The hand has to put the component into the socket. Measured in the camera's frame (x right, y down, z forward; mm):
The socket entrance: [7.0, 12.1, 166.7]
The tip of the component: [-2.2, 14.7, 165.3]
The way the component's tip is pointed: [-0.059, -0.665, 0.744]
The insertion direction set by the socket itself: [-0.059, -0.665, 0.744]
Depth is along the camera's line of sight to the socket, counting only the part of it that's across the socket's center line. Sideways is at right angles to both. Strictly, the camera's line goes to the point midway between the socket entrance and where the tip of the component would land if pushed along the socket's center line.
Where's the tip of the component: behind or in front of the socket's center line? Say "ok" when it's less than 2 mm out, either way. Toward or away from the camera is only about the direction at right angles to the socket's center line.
ok
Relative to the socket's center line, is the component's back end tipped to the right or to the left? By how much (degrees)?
0°
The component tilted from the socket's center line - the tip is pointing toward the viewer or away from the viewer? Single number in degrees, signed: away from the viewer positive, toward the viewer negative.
0
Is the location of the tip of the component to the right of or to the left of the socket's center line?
Left
